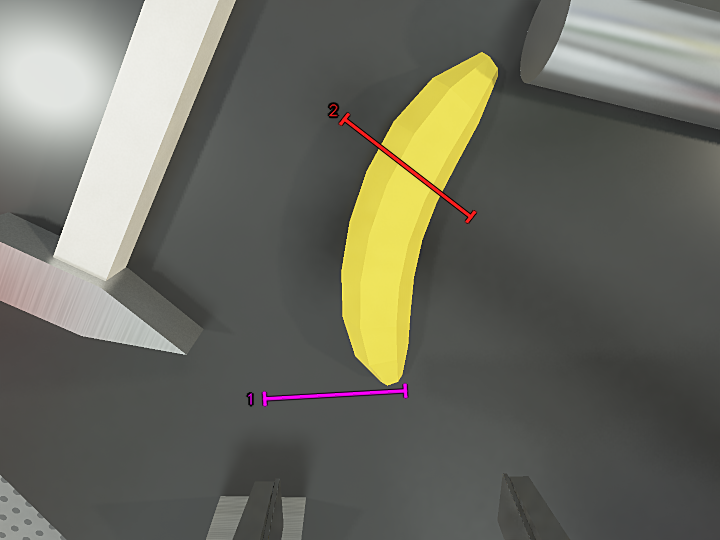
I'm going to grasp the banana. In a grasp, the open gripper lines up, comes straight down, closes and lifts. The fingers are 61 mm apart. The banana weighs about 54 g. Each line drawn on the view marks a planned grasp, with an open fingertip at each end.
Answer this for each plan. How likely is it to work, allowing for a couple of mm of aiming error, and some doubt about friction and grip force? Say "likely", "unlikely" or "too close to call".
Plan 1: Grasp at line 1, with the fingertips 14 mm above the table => unlikely
